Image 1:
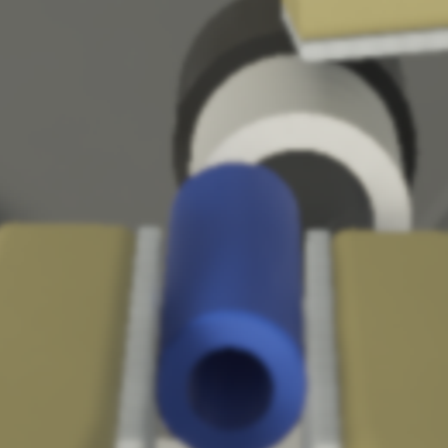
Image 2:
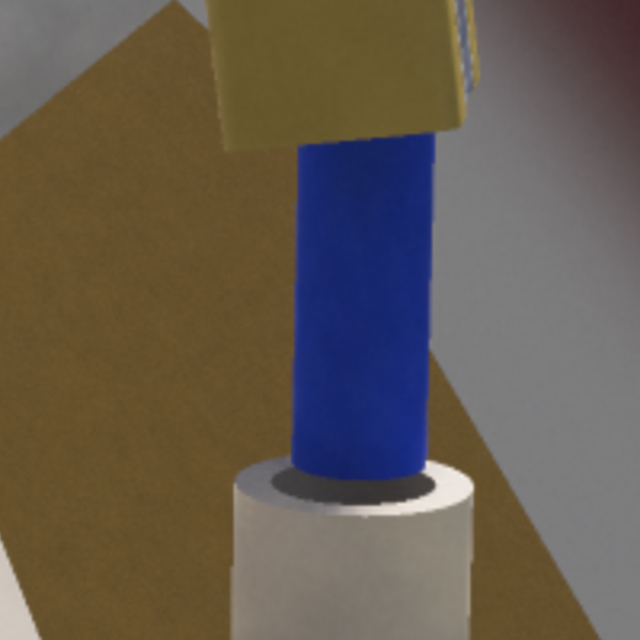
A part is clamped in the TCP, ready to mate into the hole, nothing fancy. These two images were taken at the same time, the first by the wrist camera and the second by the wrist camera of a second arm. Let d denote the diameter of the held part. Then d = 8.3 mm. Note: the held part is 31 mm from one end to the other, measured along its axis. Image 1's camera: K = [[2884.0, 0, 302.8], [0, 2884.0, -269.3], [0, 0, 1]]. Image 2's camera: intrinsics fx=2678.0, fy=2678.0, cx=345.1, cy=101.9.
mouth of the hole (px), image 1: x=298, y=223
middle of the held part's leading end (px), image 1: x=234, y=223
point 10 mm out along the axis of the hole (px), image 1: x=301, y=269
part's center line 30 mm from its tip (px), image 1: x=230, y=380
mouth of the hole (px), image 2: x=353, y=482
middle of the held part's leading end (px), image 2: x=358, y=462
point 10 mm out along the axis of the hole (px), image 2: x=357, y=318
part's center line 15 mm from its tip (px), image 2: x=364, y=221
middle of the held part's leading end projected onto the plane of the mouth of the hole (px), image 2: x=358, y=465
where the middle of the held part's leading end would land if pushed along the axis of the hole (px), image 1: x=234, y=222
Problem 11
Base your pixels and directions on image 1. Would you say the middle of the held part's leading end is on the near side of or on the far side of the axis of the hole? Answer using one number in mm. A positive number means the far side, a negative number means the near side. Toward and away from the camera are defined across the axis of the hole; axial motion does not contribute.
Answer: 0
